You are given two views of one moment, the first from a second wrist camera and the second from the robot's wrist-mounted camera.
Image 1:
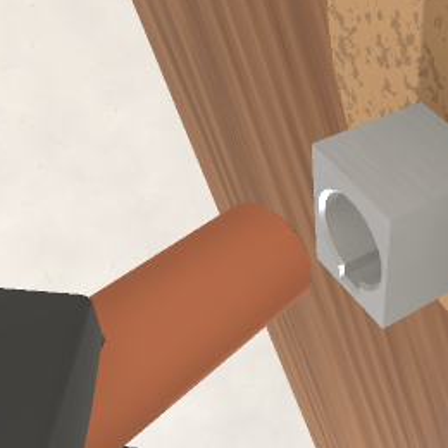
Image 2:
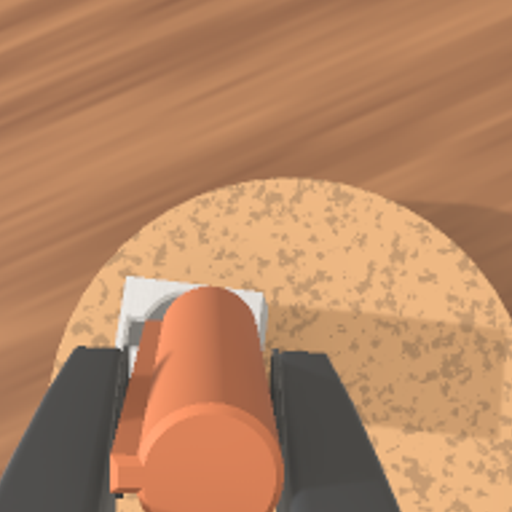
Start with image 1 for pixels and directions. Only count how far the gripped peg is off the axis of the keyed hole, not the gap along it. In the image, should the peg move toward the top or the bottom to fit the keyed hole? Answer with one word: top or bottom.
bottom
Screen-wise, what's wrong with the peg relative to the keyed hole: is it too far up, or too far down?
It's too far up on the screen.
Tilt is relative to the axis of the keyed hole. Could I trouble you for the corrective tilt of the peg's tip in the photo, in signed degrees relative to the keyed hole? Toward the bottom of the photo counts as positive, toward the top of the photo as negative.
+9.7°
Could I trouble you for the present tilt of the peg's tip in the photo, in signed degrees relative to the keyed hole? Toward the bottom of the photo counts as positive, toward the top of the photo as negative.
-9.7°
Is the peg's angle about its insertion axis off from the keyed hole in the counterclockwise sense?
Yes.
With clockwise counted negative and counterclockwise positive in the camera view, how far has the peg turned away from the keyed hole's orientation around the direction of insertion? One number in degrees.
+5.4°
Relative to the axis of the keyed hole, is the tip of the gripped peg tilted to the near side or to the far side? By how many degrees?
far side, 19.5°
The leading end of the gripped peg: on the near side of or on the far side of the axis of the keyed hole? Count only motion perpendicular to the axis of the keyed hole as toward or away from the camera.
near side
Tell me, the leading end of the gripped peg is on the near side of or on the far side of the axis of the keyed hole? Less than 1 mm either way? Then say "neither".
near side
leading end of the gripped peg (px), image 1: [270, 250]
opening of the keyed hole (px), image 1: [349, 241]
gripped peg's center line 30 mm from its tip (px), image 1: [119, 361]
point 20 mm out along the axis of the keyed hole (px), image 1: [246, 289]
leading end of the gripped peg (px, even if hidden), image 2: [209, 332]
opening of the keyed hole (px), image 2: [186, 339]
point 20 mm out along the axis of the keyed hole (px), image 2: [172, 325]
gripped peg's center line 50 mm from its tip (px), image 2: [209, 423]
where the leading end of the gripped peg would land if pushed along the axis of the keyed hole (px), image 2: [217, 342]
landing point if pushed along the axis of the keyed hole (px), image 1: [348, 215]
